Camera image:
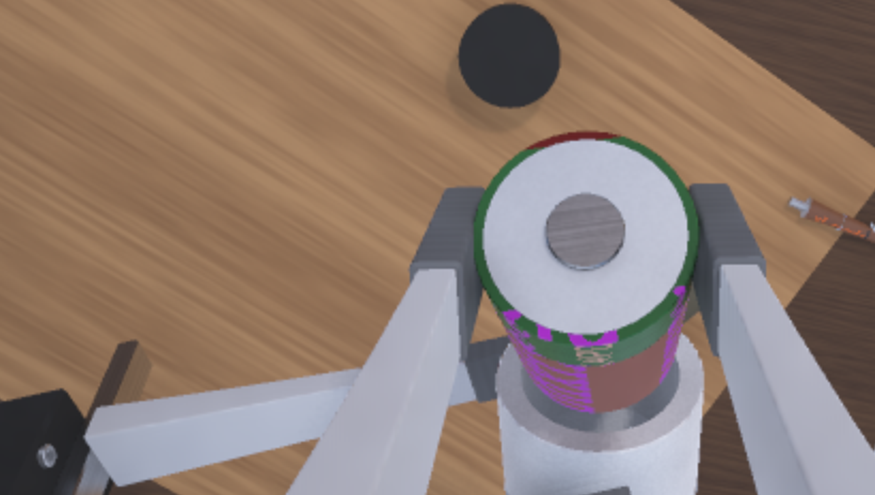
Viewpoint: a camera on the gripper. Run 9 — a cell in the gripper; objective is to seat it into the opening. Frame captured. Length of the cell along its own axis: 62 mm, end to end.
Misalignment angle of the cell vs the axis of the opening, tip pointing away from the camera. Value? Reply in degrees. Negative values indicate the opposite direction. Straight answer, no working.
35

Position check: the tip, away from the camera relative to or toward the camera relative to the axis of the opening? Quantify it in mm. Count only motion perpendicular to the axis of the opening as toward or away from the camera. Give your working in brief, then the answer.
Tip at (597, 330), opening at (600, 371)
Gap along the axis ≈ 14.2 mm
Pushed straight in, it lands at (598, 380)
Its miss has a component of 9.4 px toward the camera
Scale that way ≈ 3.38 px/mm
Offset = 9.4 / 3.38 = 2.8 mm
Final answer: 2.8 mm toward

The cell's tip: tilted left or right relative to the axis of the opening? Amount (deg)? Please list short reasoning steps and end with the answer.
Tip at (597, 330)
50 mm back along its center line: (588, 255)
If it were straight, that would be at (596, 116)
The difference has a component of 8.0 px left
At about 6.03 px/mm, that's 8.0 / 6.03 = 1.3 mm
Its back end leans asin(1.3 / 50) = 1° that way, so its tip points right
Final answer: 1° right

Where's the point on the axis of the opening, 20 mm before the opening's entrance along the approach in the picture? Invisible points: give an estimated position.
(599, 299)

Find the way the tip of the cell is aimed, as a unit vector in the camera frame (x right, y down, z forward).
[0.02, 0.40, 0.92]
